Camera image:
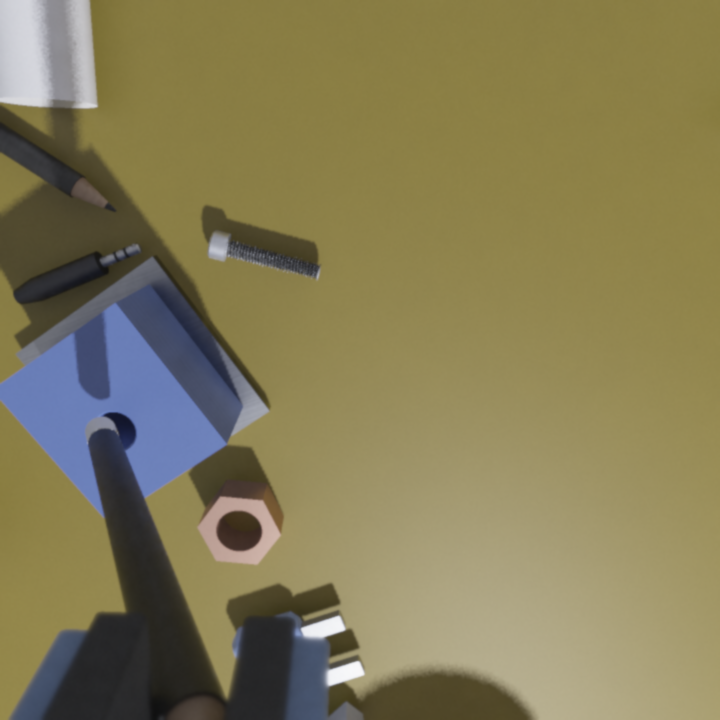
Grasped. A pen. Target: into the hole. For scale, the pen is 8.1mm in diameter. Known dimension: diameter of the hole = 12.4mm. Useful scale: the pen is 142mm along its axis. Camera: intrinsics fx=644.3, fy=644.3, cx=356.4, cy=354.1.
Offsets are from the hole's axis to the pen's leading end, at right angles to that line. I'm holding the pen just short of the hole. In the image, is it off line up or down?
up
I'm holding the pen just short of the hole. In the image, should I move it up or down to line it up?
down
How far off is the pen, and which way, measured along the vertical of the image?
4.0 mm toward the top
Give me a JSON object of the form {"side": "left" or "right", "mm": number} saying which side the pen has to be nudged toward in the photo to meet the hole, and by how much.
{"side": "right", "mm": 0.9}
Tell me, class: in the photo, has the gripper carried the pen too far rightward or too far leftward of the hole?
It has carried it too far leftward.
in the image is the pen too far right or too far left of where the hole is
too far left
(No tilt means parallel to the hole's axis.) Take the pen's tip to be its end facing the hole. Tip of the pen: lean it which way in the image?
Right
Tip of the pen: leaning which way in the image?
Left
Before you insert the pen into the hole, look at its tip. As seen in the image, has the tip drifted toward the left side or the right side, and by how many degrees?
The left side, 24 degrees
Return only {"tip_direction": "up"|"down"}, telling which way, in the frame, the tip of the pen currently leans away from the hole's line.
{"tip_direction": "down"}
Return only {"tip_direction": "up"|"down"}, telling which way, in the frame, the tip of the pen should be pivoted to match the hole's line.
{"tip_direction": "up"}
